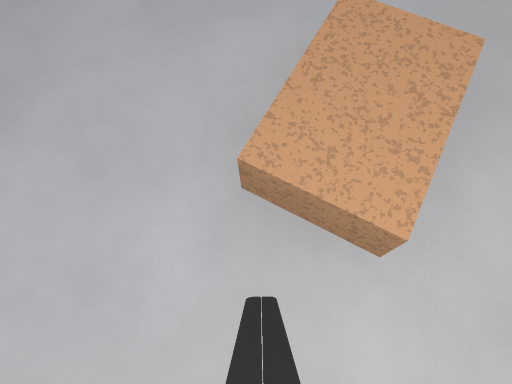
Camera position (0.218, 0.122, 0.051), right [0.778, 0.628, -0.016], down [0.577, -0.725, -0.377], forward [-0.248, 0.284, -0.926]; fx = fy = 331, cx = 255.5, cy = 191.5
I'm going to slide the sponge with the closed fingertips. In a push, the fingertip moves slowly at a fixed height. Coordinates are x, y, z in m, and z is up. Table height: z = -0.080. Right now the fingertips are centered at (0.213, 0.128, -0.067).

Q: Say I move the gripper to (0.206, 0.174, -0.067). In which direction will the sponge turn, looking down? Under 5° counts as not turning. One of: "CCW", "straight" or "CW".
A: straight

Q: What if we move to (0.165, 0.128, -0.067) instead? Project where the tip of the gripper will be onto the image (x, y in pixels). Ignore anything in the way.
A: (160, 219)
